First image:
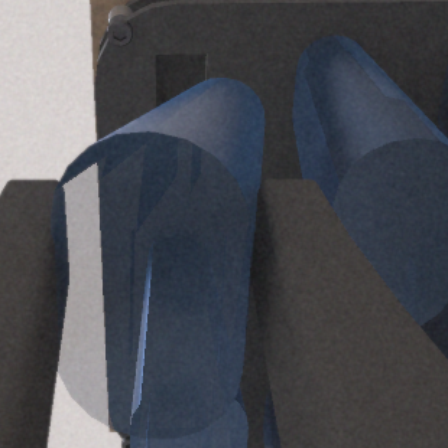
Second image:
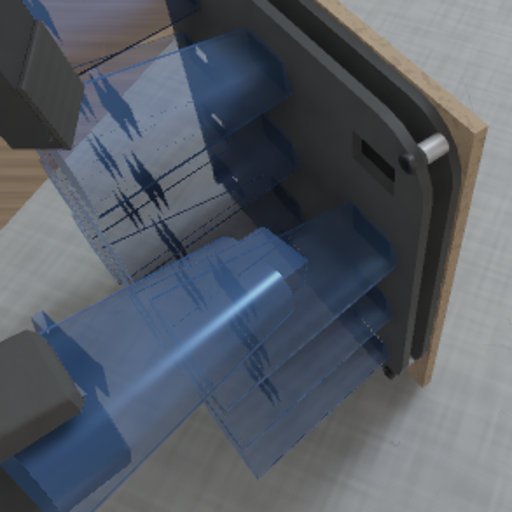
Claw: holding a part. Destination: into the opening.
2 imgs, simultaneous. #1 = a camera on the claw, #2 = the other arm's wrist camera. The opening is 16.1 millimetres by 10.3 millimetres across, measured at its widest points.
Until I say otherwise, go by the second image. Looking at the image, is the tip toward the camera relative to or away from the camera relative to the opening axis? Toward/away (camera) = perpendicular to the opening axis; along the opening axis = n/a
away
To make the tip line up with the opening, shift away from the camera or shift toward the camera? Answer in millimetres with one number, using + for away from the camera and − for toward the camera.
-3.5
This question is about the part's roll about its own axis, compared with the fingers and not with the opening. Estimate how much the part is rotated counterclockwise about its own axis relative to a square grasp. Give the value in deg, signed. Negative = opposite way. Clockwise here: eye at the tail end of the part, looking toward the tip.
-1.2
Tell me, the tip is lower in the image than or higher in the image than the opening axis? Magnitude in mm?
7.4 mm lower
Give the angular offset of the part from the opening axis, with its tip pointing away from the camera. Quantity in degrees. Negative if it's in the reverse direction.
16.1
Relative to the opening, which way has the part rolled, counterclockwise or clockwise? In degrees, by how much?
0.5 degrees clockwise
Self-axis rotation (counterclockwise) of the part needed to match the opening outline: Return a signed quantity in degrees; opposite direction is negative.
0.5
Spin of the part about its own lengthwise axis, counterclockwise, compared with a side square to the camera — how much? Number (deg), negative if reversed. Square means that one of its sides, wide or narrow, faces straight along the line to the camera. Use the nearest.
28.6
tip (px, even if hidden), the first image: (227, 135)
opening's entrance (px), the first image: (180, 92)
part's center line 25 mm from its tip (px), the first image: (206, 178)
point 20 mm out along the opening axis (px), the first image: (184, 135)
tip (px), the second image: (284, 254)
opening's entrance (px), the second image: (372, 163)
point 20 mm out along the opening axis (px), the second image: (304, 204)
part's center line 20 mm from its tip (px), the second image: (217, 303)
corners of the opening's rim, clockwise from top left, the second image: (351, 128), (395, 169), (393, 197), (352, 157)
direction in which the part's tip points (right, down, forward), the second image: [0.59, -0.50, 0.63]
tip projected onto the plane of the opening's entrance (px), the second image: (383, 192)
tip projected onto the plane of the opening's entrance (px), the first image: (215, 71)
